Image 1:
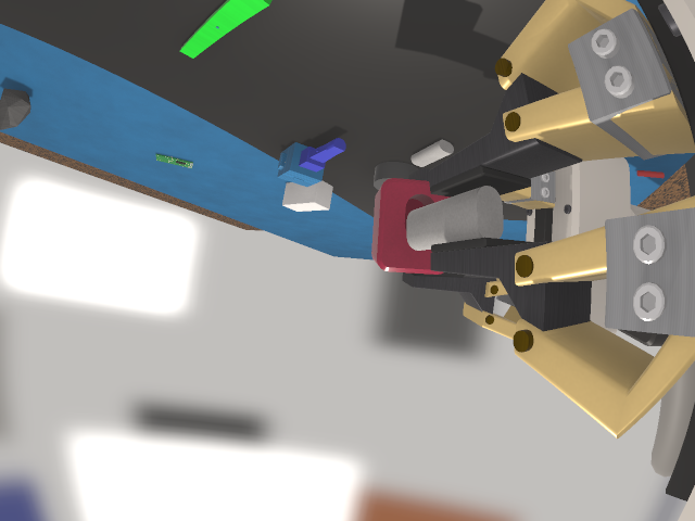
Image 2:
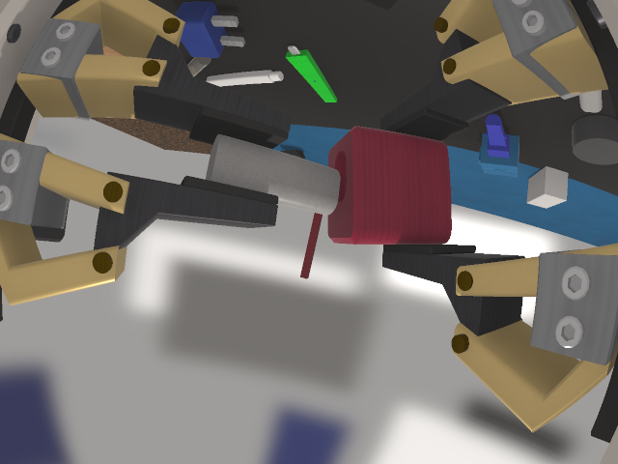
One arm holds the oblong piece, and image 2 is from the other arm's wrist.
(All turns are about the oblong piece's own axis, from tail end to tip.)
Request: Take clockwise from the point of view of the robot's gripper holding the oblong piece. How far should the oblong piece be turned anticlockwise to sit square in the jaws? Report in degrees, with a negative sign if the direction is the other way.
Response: 0
